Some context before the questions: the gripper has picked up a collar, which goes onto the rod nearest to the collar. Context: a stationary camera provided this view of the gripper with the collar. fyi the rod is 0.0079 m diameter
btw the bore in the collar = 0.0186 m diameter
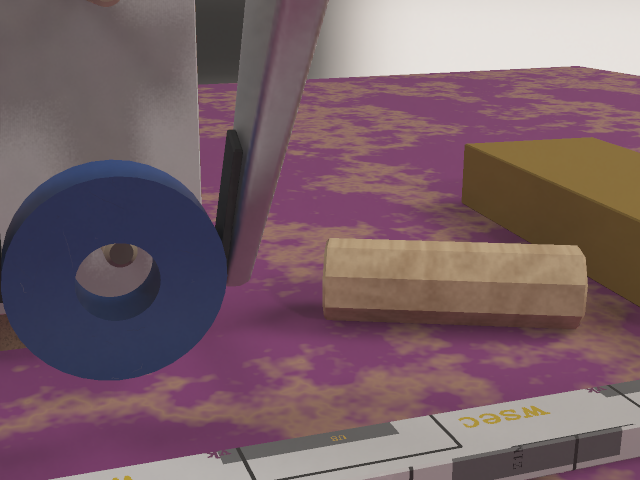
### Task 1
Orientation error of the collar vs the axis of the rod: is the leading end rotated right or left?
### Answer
Right
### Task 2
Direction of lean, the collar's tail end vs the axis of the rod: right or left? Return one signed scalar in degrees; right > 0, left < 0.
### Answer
-4
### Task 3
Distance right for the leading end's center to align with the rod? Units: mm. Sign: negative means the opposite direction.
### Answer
2.6
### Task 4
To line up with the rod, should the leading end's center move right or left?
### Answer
Right
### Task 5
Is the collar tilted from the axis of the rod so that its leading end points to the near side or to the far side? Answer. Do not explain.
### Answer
Near side
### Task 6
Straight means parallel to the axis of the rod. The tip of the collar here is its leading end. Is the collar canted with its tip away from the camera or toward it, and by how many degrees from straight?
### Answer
Tip toward the camera, 3°
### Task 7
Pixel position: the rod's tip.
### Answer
(121, 253)
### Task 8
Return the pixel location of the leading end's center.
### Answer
(112, 260)
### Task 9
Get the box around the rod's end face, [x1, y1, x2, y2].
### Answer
[109, 241, 133, 264]
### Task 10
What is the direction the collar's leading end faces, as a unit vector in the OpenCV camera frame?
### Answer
[-0.30, -0.36, 0.89]
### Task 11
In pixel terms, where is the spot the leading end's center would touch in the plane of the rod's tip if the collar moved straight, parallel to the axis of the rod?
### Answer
(109, 254)
